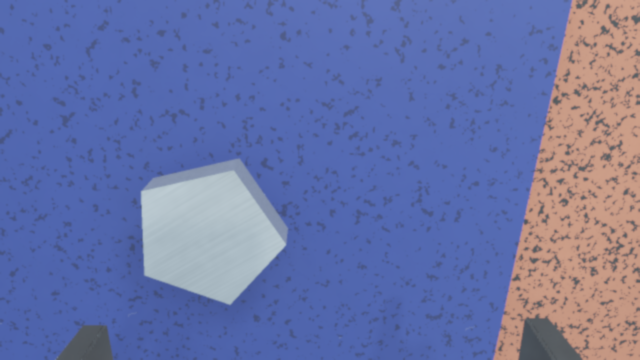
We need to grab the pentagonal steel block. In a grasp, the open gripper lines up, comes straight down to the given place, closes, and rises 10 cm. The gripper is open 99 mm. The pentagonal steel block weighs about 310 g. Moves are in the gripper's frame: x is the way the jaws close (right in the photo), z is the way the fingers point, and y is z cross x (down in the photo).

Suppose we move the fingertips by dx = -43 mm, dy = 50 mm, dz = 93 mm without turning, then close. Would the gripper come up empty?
Yes

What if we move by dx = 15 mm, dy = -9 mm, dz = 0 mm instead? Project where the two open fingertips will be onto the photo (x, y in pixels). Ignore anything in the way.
(168, 314) and (587, 308)

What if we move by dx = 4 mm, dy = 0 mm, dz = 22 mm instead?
(156, 296) and (504, 290)

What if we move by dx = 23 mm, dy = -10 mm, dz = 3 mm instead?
(204, 305) and (613, 298)

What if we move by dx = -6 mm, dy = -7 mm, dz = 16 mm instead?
(109, 287) and (477, 281)

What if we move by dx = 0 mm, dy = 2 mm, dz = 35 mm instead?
(155, 277) and (475, 272)

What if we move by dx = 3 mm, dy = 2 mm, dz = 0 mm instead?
(124, 353) and (531, 346)
